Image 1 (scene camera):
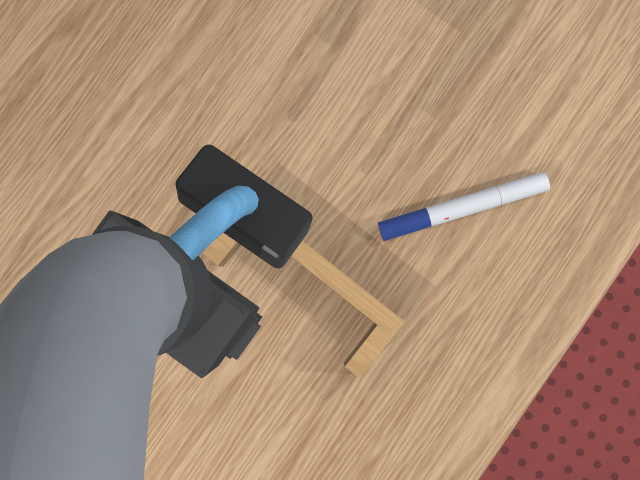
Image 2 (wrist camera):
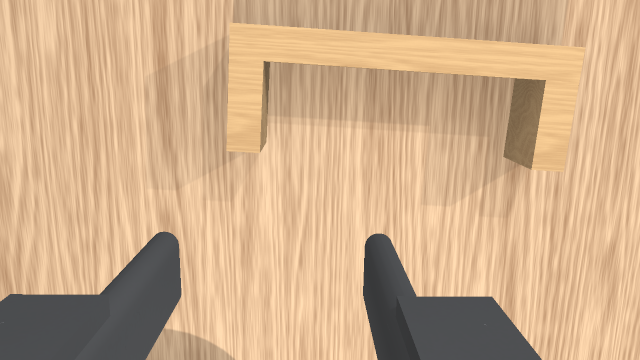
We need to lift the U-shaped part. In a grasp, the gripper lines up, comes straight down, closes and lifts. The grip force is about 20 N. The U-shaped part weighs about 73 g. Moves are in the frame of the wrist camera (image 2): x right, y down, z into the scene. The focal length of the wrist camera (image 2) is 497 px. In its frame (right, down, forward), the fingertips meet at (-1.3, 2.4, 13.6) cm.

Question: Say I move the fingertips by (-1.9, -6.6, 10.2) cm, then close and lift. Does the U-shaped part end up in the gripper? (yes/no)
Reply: yes
